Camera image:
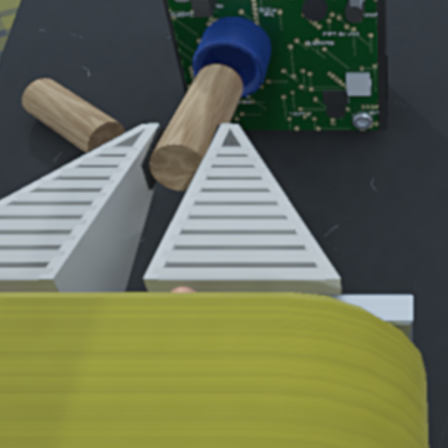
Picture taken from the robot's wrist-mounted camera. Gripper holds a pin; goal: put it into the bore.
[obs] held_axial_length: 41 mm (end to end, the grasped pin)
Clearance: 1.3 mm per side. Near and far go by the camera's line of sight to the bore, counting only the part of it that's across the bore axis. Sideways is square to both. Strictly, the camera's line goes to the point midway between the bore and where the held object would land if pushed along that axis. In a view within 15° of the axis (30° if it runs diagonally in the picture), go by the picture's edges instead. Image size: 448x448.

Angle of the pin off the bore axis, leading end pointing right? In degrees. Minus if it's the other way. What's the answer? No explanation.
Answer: 3
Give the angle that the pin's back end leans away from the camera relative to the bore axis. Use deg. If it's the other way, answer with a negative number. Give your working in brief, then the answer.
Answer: If it were straight, the pin would be seen about 39° from end-on
It's seen about 33° from end-on
Its back end leans 39 - 33 = 6° towards the camera, so its leading end points away from the camera
So: -6
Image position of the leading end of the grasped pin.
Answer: (219, 85)
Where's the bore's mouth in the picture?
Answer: (228, 71)
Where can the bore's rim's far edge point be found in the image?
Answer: (221, 90)
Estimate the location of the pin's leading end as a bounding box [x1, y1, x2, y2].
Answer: [195, 64, 242, 105]
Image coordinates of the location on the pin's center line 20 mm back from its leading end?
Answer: (201, 121)
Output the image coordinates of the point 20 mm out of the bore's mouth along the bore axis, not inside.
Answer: (213, 112)
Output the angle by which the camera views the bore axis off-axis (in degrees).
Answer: 38
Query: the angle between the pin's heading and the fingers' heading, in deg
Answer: 8
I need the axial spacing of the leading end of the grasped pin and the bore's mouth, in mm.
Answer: 7.5
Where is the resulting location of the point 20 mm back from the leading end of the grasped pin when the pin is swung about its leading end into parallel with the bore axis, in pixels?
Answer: (203, 129)
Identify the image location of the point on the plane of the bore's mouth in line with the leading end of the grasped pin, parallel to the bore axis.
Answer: (224, 70)
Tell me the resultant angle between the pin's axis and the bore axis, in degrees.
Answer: 8
